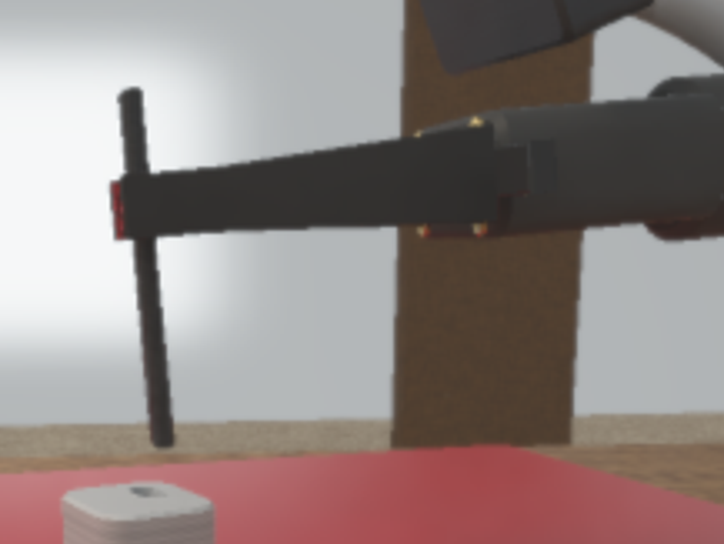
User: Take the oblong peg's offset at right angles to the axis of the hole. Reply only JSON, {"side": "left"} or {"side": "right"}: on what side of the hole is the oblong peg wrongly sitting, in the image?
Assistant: {"side": "right"}
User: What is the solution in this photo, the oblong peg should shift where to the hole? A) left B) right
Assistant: A
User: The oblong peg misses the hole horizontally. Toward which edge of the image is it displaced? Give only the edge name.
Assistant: right
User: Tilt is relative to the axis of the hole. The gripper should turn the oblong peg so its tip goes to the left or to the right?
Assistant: So the tip goes to the left.
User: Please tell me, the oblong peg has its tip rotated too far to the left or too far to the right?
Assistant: Too far to the right.
